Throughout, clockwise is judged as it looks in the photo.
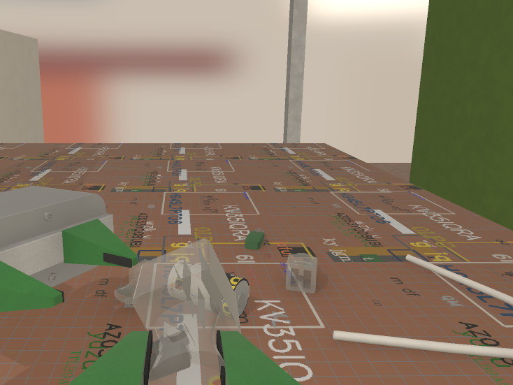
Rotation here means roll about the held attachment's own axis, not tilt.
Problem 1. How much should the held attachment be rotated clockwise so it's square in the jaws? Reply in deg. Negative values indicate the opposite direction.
25
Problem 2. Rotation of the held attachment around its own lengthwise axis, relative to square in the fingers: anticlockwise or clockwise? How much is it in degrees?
25° anticlockwise
